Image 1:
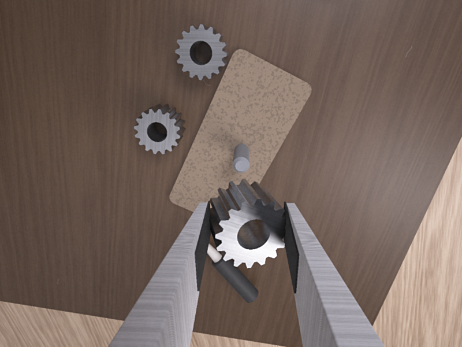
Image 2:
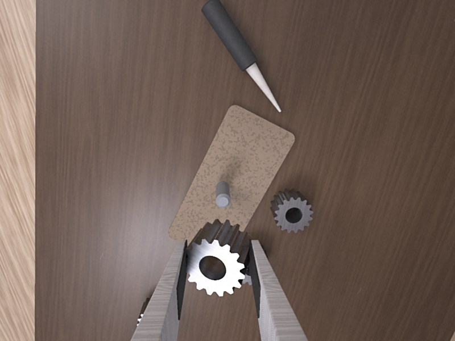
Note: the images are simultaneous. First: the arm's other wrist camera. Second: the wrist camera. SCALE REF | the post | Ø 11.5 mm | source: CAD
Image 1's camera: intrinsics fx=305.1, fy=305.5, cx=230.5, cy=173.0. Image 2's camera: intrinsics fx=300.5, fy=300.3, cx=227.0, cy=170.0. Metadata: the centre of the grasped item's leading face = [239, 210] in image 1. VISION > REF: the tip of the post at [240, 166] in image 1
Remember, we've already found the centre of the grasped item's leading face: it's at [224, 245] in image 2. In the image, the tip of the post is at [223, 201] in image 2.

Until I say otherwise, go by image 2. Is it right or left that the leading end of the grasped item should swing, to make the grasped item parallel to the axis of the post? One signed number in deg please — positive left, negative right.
+17
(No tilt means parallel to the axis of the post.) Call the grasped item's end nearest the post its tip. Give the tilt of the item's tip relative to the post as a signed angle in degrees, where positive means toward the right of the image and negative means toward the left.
+17°
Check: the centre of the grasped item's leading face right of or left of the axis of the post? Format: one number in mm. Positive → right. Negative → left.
-0.7
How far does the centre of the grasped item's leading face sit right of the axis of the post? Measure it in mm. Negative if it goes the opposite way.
-0.7
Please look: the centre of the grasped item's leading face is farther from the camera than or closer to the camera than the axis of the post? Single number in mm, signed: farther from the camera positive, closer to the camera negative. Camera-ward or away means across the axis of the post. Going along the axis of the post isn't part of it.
+0.8
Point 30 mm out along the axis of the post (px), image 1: [239, 184]
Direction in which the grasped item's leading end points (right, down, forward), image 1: [-0.24, -0.34, 0.91]
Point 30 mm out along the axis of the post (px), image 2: [224, 218]
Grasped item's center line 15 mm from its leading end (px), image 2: [216, 260]
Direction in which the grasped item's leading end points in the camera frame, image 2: [0.26, -0.30, 0.92]
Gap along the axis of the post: 61.9 mm
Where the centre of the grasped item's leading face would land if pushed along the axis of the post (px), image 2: [222, 202]
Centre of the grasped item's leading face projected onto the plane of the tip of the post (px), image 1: [241, 164]
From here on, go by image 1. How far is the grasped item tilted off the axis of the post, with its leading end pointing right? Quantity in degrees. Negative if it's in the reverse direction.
-17
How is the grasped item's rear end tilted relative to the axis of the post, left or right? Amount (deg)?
17 deg right
